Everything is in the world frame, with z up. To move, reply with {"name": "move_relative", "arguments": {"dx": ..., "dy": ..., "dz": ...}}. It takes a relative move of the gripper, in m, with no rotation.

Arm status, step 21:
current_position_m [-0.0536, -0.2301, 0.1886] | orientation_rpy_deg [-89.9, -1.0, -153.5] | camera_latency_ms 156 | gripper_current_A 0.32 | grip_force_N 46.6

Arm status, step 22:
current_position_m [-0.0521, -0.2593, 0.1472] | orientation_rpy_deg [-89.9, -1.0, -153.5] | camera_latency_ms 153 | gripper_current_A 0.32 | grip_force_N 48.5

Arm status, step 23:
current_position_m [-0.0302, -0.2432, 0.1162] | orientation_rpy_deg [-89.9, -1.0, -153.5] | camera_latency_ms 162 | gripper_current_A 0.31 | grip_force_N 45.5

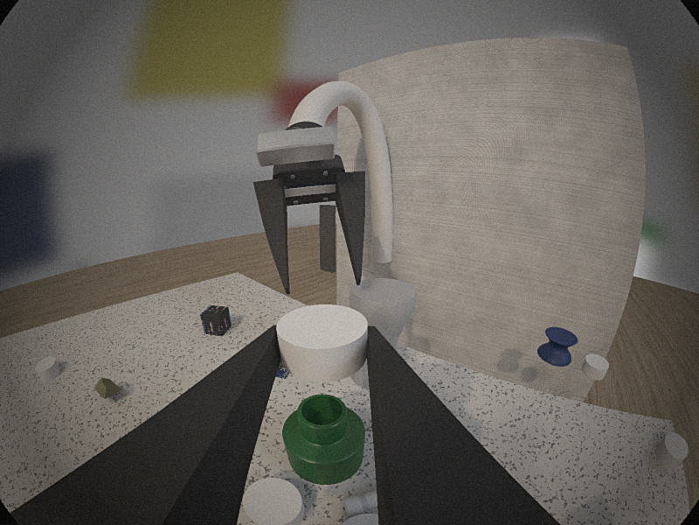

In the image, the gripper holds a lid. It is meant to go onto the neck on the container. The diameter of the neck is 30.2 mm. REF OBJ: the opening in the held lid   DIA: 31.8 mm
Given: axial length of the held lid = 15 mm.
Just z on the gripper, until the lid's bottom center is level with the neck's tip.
{"name": "move_relative", "arguments": {"dx": 0.0000, "dy": 0.0000, "dz": -0.0592}}

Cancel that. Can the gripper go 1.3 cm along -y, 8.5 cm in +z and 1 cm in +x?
{"name": "move_relative", "arguments": {"dx": 0.0100, "dy": -0.0130, "dz": 0.0850}}

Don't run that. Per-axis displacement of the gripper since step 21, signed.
[0.0234, -0.0131, -0.0724]
